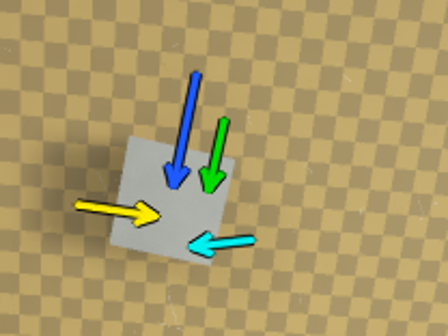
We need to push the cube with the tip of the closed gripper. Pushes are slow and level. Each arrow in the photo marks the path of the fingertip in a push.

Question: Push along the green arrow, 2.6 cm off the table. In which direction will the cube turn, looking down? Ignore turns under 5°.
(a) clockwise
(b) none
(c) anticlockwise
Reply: a
